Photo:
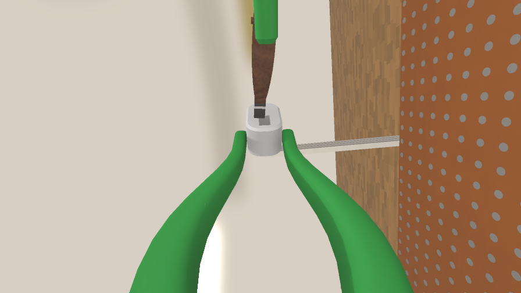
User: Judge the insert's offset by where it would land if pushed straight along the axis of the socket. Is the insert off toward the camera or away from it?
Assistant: away

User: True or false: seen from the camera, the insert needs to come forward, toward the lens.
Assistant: True

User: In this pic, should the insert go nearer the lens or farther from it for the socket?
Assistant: Nearer

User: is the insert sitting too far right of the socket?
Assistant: no

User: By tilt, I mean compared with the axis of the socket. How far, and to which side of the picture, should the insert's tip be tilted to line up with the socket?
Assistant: 4.6° to the right

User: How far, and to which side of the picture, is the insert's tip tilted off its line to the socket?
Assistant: 4.6° to the left
